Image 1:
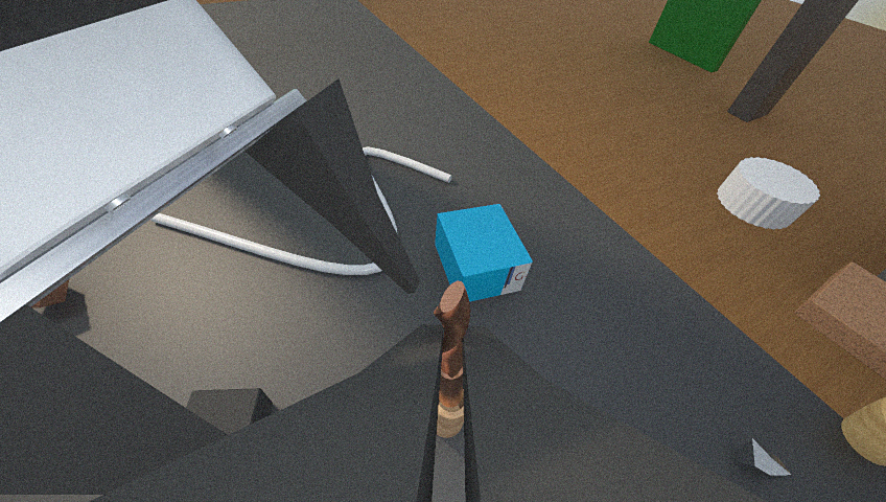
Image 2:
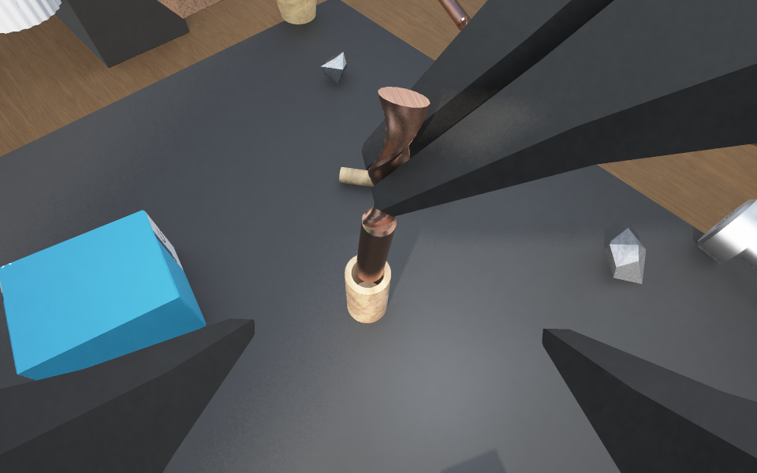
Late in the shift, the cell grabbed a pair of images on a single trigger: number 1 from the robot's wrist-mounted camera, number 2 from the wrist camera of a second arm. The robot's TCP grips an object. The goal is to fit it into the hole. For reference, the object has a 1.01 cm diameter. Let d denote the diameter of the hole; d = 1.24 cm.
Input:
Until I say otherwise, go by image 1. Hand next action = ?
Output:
Swing the object's top 4° right and 4° to the far side, pivoting on its lower end. Then push it straight in.
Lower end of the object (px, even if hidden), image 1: (450, 396)
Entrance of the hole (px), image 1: (451, 397)
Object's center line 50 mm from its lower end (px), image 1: (451, 349)
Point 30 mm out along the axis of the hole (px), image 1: (458, 370)
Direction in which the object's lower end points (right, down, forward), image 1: [0.01, 0.61, 0.79]
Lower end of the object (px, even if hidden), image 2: (369, 270)
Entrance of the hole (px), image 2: (367, 272)
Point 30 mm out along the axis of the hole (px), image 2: (369, 230)
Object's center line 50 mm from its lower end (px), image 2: (384, 196)
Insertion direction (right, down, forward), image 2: [-0.05, 0.51, 0.86]
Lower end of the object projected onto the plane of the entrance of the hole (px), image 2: (369, 274)
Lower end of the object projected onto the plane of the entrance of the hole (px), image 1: (449, 398)
